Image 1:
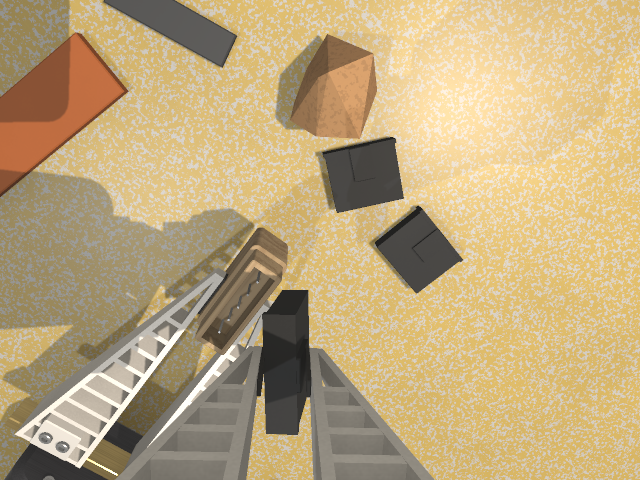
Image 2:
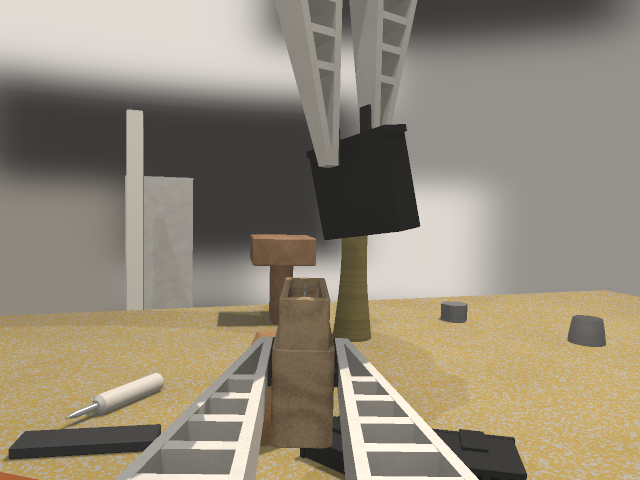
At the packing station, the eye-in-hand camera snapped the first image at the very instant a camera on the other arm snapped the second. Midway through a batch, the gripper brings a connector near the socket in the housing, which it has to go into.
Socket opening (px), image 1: x=237, y=309
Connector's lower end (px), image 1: x=296, y=338
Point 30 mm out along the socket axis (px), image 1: x=226, y=352
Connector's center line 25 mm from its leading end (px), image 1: x=282, y=369
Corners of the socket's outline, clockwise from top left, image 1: x=254, y=266, x=275, y=280, x=221, y=349, x=201, y=337
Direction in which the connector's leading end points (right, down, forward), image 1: [0.11, -0.16, 0.98]
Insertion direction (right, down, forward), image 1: [-0.04, -0.29, 0.96]
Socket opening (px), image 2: x=305, y=286
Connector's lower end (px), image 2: x=369, y=234
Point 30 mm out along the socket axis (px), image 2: x=307, y=180
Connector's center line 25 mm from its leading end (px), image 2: x=354, y=152
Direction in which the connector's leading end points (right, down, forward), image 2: [0.18, 0.98, 0.05]
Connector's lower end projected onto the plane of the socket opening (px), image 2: x=367, y=283
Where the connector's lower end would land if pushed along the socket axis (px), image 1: x=296, y=318

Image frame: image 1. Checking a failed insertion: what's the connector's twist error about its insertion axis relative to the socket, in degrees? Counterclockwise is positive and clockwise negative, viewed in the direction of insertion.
38°

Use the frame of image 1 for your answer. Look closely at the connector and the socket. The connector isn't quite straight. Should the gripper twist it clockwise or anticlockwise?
clockwise

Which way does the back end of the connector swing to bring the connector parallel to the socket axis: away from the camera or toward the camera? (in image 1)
Away

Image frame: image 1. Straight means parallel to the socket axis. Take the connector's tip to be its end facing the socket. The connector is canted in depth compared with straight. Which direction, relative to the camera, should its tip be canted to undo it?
Toward the camera

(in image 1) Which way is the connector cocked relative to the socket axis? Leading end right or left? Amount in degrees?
Right, 10°

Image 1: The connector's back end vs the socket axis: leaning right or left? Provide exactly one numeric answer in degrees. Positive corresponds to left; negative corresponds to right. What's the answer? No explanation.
10

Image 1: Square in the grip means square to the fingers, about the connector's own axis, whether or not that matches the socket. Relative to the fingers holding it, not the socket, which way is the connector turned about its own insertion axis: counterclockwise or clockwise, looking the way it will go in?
Counterclockwise

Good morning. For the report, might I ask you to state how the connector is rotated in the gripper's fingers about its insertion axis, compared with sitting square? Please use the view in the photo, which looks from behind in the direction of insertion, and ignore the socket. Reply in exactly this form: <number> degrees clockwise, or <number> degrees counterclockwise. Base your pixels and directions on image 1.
4 degrees counterclockwise

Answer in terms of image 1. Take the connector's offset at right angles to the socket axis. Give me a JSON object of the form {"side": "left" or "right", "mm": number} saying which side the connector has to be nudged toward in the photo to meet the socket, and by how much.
{"side": "left", "mm": 21.2}

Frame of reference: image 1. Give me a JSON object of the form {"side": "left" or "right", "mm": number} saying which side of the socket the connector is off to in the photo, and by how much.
{"side": "right", "mm": 21.2}

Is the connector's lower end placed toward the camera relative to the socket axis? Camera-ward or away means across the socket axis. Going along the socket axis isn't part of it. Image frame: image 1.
No

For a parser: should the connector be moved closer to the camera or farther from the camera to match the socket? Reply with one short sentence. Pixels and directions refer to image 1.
It should be moved closer to the camera.
